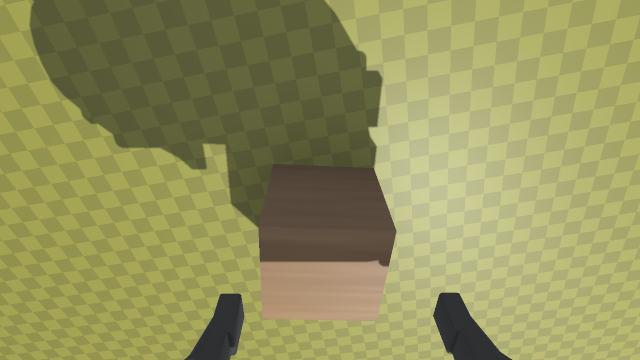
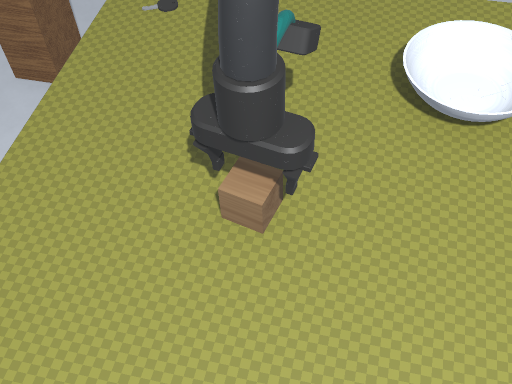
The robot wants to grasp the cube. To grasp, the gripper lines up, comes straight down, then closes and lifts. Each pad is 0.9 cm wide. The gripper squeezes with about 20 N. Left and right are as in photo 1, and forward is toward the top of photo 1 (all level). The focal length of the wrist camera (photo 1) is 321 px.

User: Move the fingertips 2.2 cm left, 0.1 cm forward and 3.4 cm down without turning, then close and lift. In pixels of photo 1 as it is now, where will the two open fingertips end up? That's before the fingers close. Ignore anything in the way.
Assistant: (205, 237) and (359, 238)

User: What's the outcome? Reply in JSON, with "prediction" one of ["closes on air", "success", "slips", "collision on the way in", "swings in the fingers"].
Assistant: {"prediction": "collision on the way in"}
